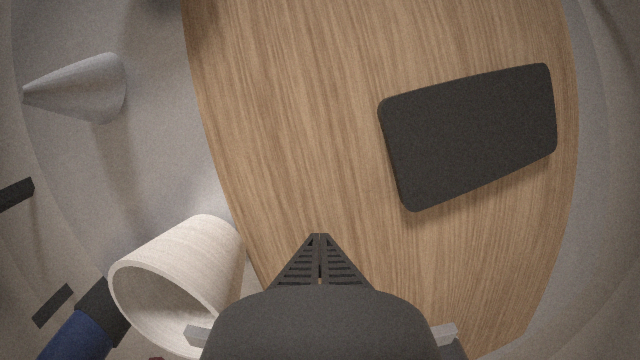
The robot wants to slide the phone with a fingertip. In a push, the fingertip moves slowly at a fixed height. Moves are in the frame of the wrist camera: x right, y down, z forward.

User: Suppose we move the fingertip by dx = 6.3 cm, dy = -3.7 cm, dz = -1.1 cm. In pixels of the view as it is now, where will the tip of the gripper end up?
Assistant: (419, 183)

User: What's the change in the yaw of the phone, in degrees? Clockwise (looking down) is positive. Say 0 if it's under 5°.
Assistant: 0
